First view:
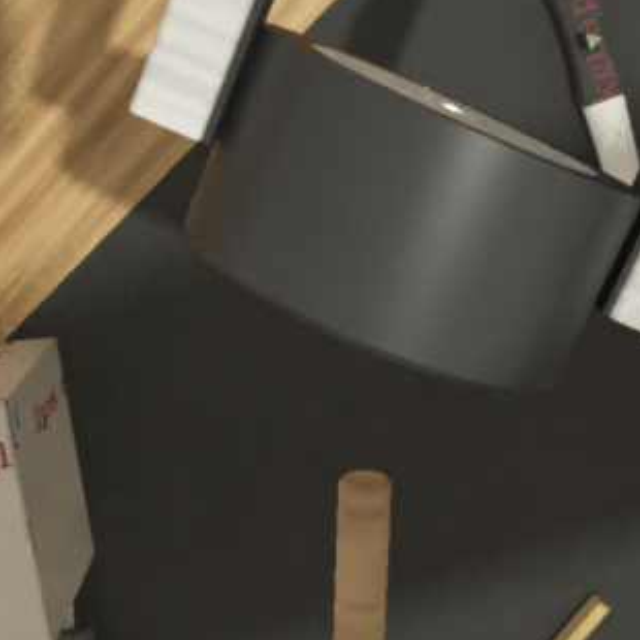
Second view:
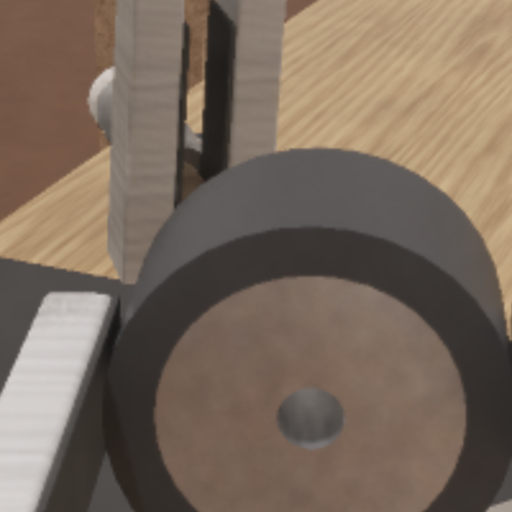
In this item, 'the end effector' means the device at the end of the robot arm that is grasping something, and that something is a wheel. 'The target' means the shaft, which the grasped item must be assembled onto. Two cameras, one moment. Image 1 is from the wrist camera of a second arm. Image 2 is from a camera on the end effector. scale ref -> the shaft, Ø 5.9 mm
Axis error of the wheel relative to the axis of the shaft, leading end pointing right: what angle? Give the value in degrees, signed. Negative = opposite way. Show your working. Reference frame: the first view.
Leading end at [372, 303]
20 mm back along its center line: [454, 114]
If it were straight, that would be at [381, 97]
The difference has a component of 74.3 px right
At about 10.55 px/mm, that's 74.3 / 10.55 = 7.0 mm
Its tail end leans asin(7.0 / 20) = 20° that way, so its leading end points left
So: -20

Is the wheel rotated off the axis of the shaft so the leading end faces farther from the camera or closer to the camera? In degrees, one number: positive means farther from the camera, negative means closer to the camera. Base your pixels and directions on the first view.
-1

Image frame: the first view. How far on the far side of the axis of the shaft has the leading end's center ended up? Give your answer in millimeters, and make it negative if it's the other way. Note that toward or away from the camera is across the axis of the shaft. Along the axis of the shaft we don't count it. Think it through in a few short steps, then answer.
The first view: leading end at [372, 303], shaft at [365, 478]
The second view: leading end at [319, 316], shaft at [260, 306]
Let g be the gap along the axis, d the offset away from the first view's camera, and s the offset to the right in the first view
s ≈ 0.1 mm
In the first view it looks 17.4 mm out along the axis: 0.93 g + 0.36 d = 17.4
In the second view it looks 4.4 mm out along the axis: 0.51 g + 0.74 d - 0.43 s = 4.4
Solving: g = 22.3 mm, d = -9.4 mm
So: -9.4
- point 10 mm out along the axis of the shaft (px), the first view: [368, 393]
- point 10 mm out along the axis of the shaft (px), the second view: [284, 344]
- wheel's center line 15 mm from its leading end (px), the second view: [313, 388]
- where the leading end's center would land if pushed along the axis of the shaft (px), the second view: [261, 234]
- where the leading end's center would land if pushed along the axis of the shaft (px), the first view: [364, 511]

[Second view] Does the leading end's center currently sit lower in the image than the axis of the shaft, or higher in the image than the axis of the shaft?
higher

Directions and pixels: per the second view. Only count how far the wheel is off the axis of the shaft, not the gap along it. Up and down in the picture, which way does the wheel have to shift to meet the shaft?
Down
